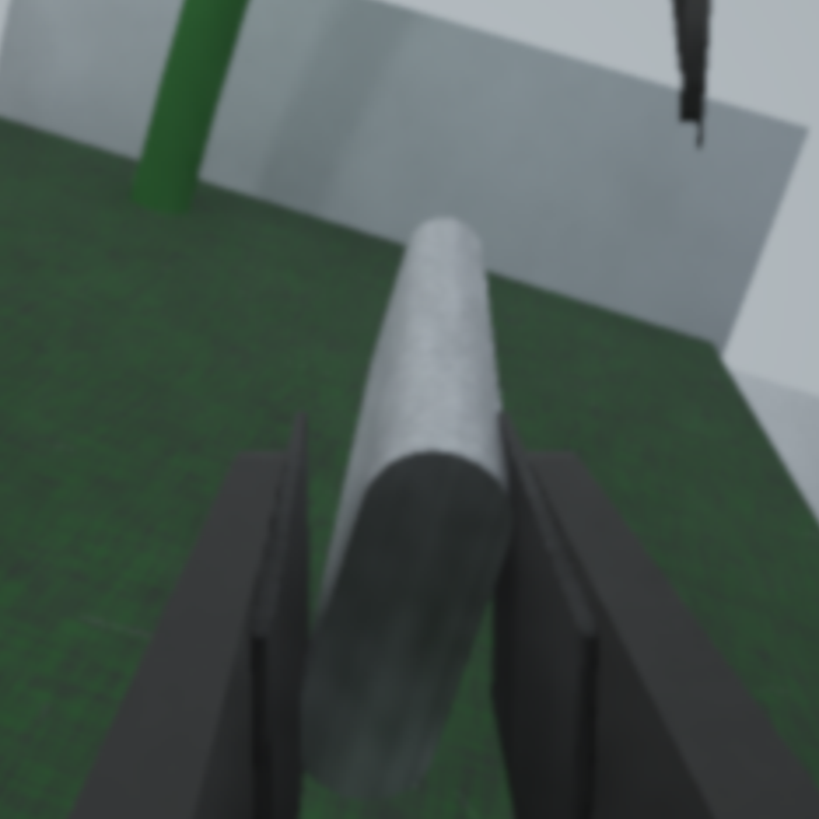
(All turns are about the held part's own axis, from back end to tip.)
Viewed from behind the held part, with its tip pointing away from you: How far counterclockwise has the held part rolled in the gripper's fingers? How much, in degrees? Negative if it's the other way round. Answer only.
-16.2
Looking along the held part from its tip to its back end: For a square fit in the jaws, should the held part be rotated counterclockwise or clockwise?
clockwise
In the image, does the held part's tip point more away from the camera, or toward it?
away
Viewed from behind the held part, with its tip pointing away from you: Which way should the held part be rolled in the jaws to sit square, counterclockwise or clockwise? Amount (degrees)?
16.2° counterclockwise
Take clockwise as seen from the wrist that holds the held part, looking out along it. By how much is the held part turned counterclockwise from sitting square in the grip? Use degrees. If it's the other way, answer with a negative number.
-16.2
